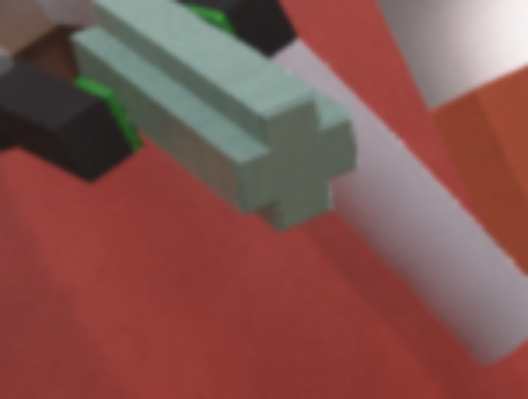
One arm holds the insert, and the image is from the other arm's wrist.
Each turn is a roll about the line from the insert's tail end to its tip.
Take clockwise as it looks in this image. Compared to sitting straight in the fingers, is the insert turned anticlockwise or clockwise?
clockwise

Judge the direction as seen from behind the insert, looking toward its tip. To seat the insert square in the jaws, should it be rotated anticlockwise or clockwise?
clockwise

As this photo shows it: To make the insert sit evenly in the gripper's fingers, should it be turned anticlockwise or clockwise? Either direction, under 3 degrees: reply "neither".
anticlockwise

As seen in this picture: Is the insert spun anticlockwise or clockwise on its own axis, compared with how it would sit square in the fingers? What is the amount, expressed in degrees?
clockwise, 14 degrees

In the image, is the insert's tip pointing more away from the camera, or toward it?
toward
